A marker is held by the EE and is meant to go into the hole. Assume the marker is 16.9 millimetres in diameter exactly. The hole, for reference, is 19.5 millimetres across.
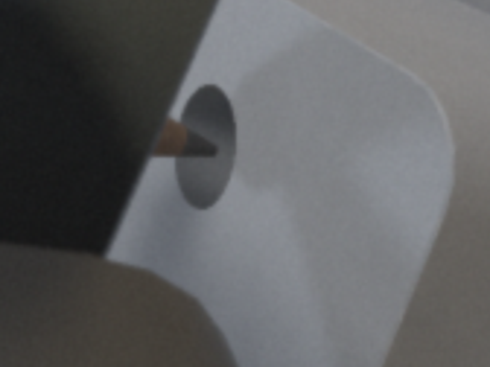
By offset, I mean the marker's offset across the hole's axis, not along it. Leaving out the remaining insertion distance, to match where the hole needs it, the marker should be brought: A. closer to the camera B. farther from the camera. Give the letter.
B

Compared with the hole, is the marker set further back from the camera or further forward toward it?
Further forward

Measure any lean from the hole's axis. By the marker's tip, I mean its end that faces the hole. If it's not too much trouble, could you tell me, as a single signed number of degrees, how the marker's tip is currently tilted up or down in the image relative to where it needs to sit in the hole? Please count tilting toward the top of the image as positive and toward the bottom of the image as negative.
-8°

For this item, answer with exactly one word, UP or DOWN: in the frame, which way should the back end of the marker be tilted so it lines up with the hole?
DOWN
